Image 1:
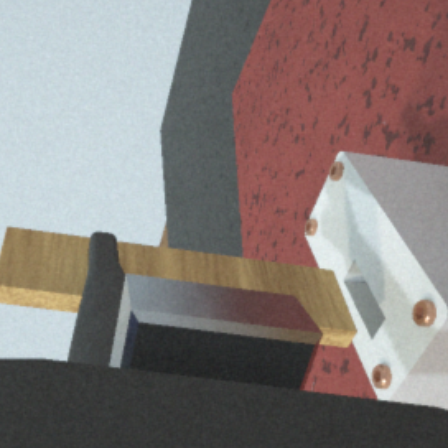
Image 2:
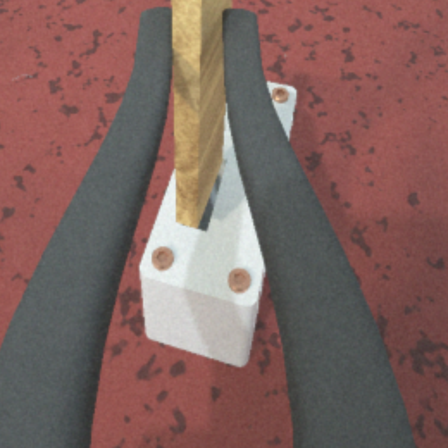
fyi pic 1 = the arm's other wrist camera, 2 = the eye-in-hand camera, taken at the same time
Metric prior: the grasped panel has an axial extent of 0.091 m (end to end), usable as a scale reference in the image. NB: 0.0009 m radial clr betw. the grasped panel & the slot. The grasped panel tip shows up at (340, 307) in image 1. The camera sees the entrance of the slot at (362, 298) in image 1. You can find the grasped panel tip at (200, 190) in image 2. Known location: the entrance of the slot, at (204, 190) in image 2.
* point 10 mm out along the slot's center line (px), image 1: (327, 293)
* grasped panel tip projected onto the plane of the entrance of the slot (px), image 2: (200, 205)
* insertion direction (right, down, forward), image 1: [0.99, 0.13, 0.05]
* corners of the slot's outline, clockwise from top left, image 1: (354, 259), (385, 318), (372, 340), (343, 280)
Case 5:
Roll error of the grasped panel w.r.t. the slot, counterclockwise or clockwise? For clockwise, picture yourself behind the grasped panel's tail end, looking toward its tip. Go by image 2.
clockwise
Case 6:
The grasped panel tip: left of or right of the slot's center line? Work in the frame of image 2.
left
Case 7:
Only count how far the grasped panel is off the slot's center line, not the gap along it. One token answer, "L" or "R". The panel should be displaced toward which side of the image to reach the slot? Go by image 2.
R
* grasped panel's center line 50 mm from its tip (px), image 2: (203, 70)
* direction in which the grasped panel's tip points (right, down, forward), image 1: [0.99, 0.13, 0.05]
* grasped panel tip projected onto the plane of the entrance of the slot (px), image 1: (369, 310)
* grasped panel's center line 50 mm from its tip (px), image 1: (155, 282)
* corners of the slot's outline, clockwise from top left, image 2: (203, 153), (227, 159), (207, 231), (180, 224)
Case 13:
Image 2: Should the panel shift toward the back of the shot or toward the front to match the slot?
Toward the back
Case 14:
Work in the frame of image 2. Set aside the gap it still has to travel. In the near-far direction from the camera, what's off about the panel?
It's too near the camera.
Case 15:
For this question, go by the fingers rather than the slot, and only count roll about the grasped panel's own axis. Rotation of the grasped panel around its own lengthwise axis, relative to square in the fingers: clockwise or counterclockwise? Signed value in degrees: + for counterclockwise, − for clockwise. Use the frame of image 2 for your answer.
-19.0
